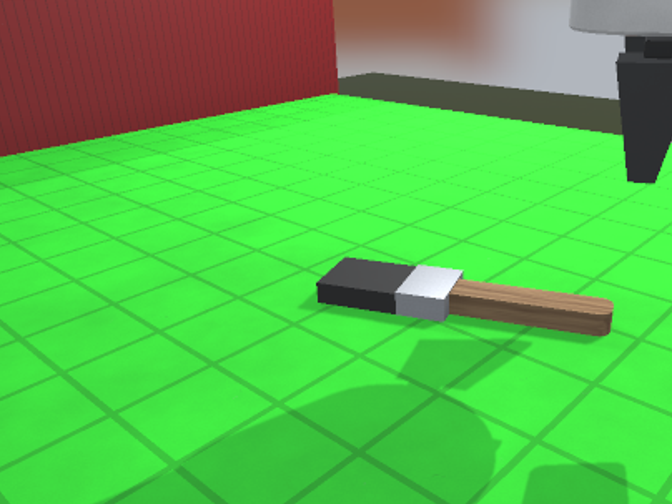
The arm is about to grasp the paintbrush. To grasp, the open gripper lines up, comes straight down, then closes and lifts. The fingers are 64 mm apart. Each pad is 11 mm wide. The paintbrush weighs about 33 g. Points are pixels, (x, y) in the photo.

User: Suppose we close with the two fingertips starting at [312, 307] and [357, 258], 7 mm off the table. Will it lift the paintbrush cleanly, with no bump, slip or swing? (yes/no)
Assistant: yes
